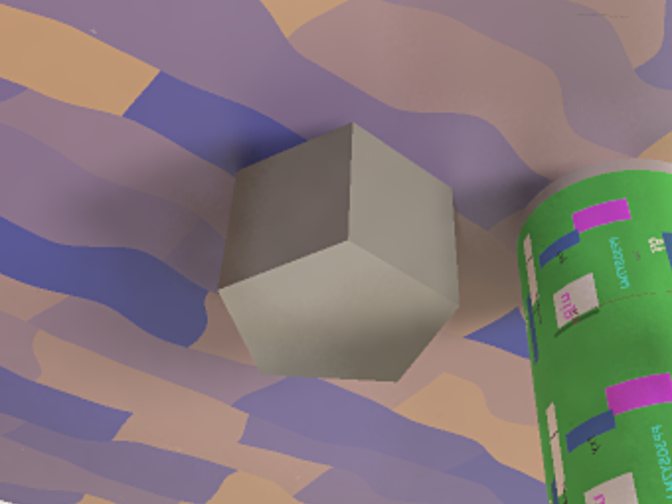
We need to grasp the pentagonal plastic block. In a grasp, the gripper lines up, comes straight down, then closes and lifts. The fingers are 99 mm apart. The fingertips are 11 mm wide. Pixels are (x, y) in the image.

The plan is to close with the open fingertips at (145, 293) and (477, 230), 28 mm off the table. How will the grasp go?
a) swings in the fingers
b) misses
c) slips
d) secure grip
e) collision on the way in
d
